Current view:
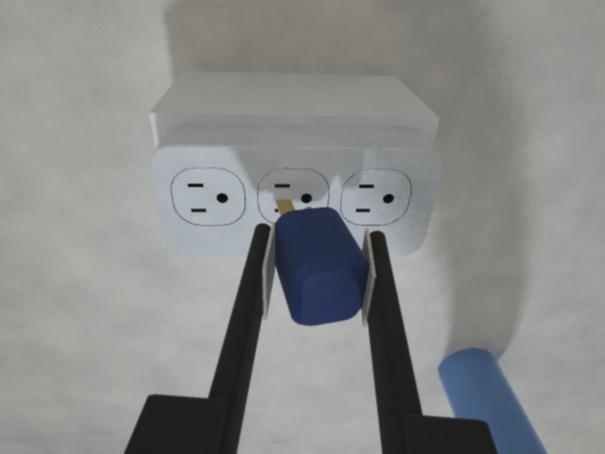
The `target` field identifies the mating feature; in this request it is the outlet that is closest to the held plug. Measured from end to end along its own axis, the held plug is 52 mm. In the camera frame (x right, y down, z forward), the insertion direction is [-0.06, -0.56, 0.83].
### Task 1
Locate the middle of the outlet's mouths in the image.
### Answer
[293, 198]
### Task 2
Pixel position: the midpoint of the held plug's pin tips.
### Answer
[294, 212]
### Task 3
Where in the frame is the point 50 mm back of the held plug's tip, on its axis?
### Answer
[331, 294]
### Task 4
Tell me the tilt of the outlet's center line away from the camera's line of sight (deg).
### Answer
30°
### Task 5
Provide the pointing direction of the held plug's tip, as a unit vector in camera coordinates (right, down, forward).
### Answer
[-0.25, -0.55, 0.80]
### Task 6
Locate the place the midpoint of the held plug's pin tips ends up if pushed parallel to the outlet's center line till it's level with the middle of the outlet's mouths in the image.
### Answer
[293, 198]
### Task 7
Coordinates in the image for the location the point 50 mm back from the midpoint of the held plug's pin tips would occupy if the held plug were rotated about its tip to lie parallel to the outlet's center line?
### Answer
[301, 296]
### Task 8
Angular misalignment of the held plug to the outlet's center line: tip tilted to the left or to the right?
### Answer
Left
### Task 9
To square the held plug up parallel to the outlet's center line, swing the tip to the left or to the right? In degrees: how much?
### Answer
Right, 11°
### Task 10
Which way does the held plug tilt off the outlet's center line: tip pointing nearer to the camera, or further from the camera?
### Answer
Nearer
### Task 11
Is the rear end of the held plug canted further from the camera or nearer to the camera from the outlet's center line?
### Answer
Further
